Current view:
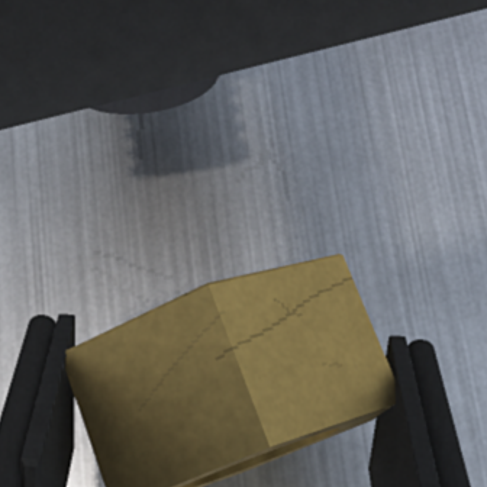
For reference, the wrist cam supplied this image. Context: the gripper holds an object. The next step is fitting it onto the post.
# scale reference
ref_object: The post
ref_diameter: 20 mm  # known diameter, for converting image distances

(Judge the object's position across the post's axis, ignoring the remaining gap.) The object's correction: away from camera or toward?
Away from the camera.
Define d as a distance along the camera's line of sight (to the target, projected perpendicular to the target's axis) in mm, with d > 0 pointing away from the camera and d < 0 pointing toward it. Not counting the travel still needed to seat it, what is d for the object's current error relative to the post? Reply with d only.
-3
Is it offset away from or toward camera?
Toward
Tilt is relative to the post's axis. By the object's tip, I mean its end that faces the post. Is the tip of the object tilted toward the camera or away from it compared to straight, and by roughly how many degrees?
Toward the camera, 2°
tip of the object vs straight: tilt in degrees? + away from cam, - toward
-2°
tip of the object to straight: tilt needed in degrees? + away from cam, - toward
+2°
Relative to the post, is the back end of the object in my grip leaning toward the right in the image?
Yes
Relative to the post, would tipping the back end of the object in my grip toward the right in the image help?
No
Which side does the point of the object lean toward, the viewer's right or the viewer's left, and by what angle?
The viewer's left, 12°
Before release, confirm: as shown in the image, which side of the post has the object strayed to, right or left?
Right
